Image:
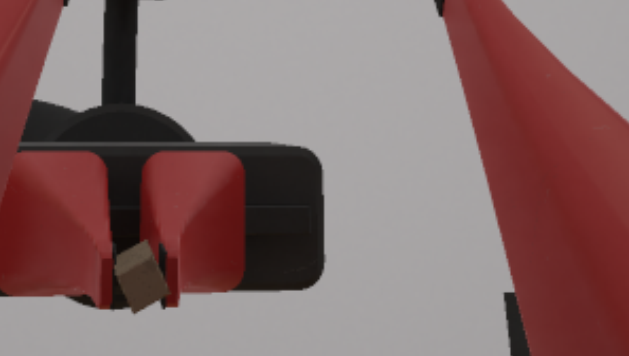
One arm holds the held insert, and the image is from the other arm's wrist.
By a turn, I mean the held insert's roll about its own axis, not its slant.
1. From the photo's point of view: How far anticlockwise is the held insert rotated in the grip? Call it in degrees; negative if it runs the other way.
+27.0
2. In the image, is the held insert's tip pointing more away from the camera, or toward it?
toward
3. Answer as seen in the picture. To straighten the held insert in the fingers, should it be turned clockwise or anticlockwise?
clockwise
